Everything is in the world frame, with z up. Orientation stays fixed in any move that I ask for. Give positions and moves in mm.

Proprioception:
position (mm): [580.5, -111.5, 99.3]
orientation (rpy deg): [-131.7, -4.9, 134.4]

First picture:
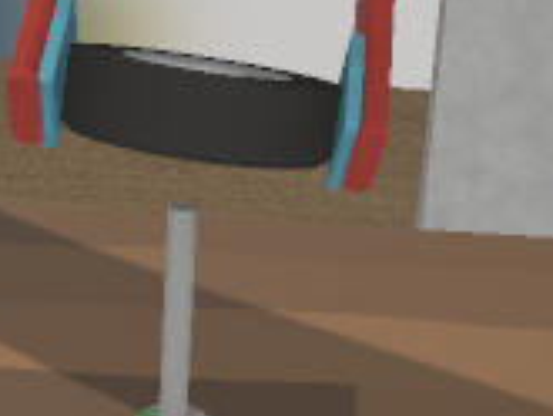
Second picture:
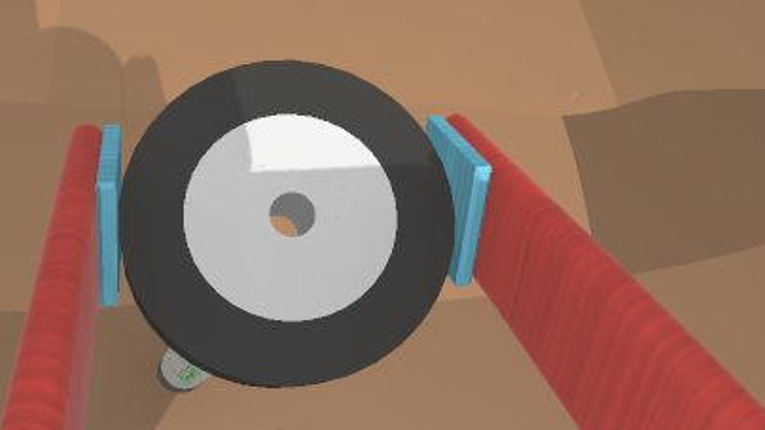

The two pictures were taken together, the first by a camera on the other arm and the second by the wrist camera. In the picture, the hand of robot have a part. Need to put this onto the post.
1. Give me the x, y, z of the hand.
[580.5, -111.5, 99.3]
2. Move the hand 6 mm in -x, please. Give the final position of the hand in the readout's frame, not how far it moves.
[574.5, -111.5, 99.3]
